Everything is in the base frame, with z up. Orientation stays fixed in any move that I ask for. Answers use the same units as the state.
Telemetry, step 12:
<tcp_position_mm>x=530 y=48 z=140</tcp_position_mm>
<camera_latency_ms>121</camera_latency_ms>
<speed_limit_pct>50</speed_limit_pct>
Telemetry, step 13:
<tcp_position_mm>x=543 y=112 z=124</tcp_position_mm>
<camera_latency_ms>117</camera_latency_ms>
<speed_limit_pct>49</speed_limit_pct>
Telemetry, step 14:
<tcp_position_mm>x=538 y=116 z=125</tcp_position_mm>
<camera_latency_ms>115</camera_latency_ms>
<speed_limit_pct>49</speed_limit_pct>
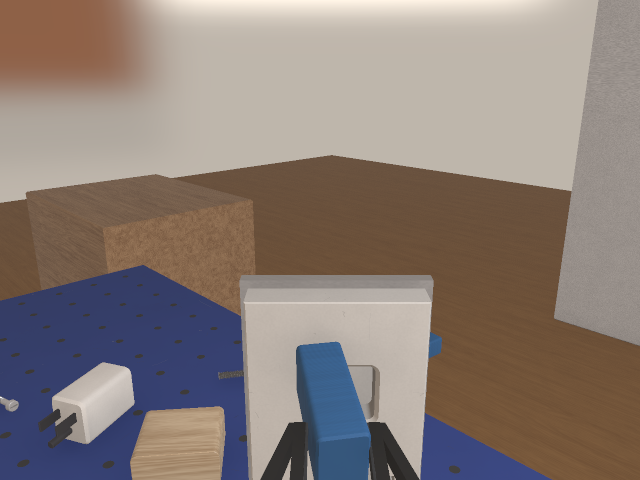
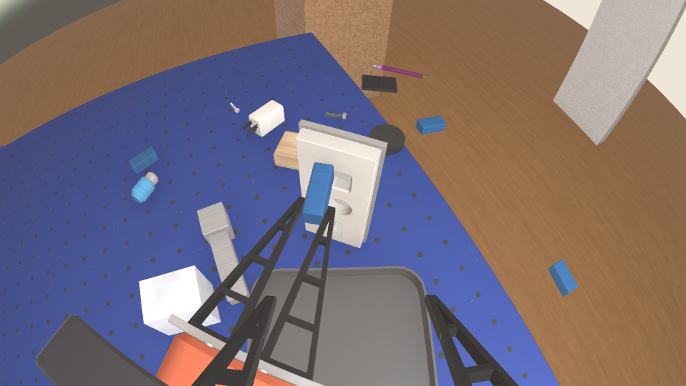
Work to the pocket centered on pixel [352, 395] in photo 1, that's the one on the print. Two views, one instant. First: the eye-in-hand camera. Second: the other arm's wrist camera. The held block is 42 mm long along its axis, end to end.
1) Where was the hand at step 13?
x=543 y=112 z=124
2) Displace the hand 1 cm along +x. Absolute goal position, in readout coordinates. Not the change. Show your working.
Now at x=538 y=116 z=125
Move by x=10 y=0 z=0
x: 538 + 10 = 548
y: 116 + 0 = 116
z: 125 + 0 = 125
Final answer: x=548 y=116 z=125
